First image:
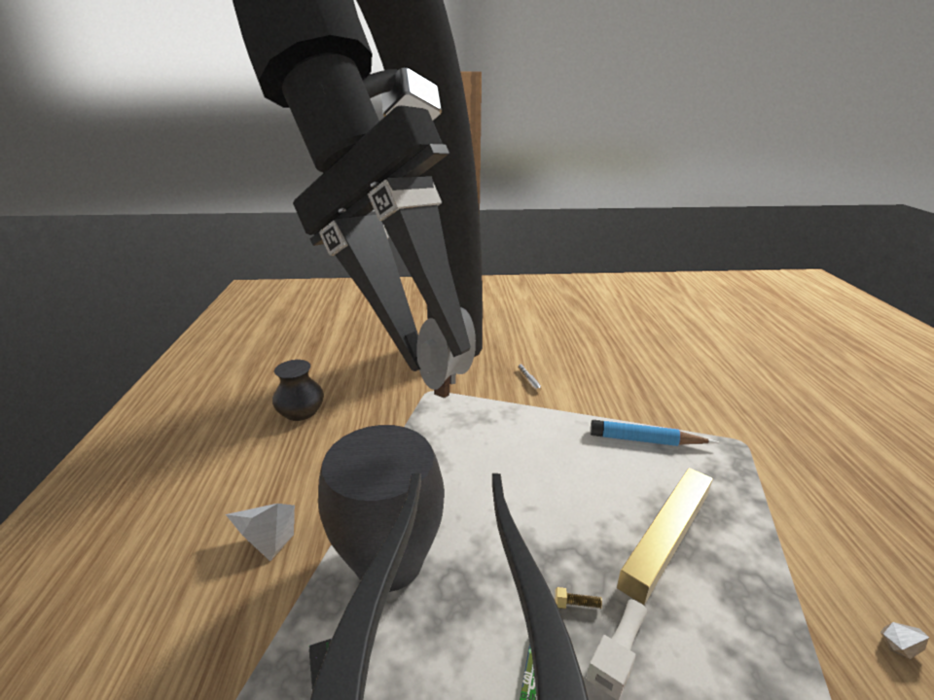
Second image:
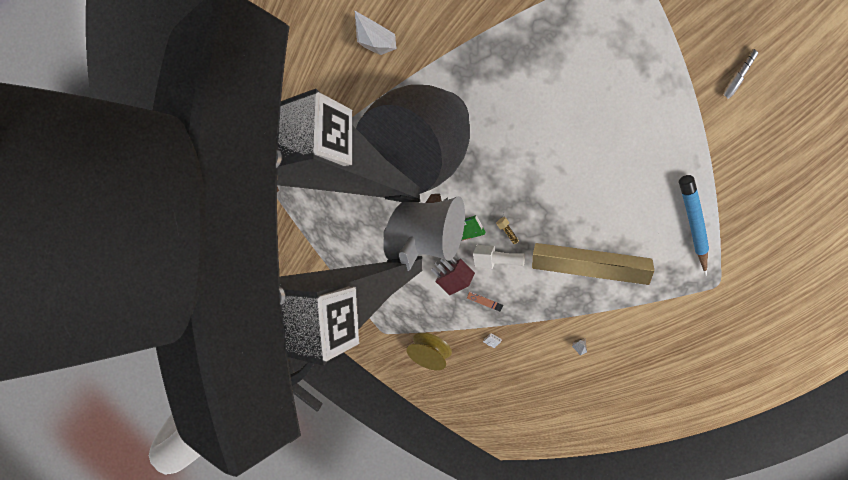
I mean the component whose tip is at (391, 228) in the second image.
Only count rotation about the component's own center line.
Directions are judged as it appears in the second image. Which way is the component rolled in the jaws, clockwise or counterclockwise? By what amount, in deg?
31° counterclockwise

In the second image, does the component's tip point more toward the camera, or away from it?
away
